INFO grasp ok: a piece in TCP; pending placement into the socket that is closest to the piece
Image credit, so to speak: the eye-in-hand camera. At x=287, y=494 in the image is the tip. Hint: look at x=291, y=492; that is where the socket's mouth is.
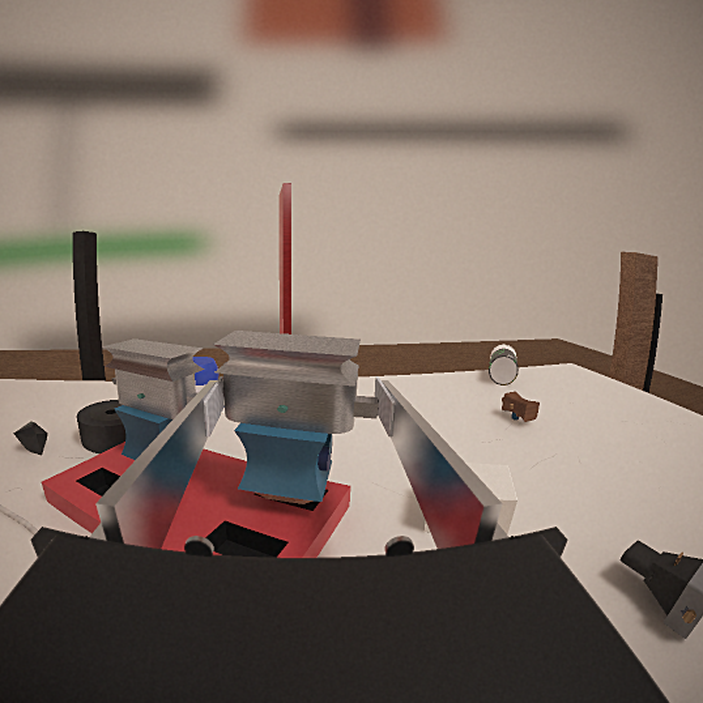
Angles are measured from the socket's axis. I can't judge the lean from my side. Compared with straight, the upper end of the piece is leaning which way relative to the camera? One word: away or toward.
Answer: toward
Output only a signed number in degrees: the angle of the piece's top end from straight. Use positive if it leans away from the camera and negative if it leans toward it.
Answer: -3
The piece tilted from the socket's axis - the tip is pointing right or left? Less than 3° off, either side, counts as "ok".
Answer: ok
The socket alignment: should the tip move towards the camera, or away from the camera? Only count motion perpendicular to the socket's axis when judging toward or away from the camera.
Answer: away
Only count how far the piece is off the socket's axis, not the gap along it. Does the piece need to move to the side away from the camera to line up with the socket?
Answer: Yes
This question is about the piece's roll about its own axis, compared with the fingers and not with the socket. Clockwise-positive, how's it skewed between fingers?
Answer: +12°
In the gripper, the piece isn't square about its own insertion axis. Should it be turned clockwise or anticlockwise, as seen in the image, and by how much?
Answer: anticlockwise, 12°
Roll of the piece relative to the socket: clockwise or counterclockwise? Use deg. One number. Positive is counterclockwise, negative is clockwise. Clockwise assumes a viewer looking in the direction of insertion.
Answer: 13
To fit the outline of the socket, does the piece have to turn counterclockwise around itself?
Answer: no
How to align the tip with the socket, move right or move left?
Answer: right
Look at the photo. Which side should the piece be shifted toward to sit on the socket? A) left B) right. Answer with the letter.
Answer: B
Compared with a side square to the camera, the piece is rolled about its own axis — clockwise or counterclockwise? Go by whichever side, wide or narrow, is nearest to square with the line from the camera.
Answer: clockwise
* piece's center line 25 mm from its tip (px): x=287, y=451
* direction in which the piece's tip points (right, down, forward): [-0.02, 0.97, 0.23]
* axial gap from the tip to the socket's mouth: 1.3 mm
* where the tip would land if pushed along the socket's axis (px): x=287, y=496
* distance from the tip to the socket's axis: 4.3 mm
